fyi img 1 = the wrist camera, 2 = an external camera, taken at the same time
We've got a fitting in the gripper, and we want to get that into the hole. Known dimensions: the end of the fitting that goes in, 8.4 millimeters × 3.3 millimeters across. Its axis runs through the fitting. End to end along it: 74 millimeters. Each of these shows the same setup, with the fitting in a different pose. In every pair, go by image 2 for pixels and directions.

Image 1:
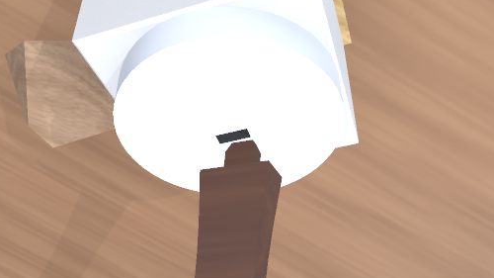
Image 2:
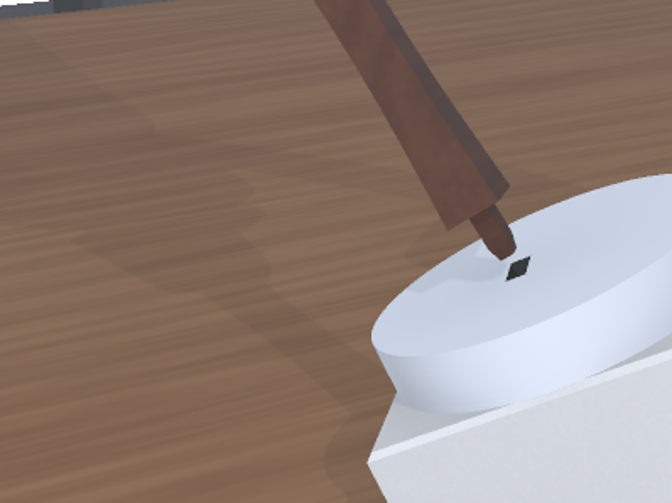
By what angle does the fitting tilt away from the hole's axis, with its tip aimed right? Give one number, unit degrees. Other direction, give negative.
6
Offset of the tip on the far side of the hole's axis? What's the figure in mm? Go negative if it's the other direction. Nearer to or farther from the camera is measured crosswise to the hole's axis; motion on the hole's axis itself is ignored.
-3.1
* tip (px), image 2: (508, 254)

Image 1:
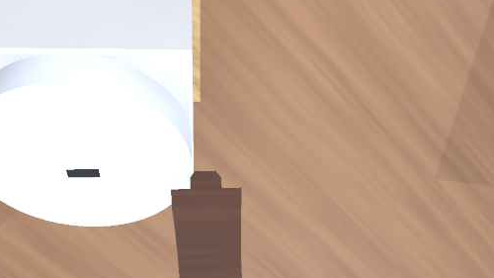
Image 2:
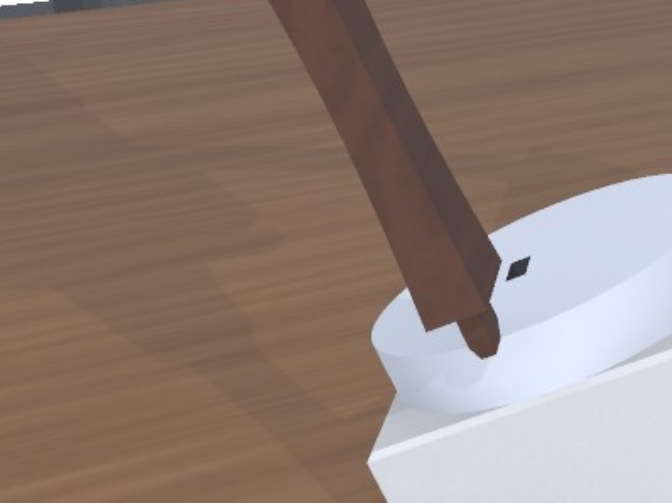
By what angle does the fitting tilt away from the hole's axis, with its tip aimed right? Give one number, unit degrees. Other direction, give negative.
0
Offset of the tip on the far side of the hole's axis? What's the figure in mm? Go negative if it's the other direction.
-31.8
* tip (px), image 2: (491, 348)
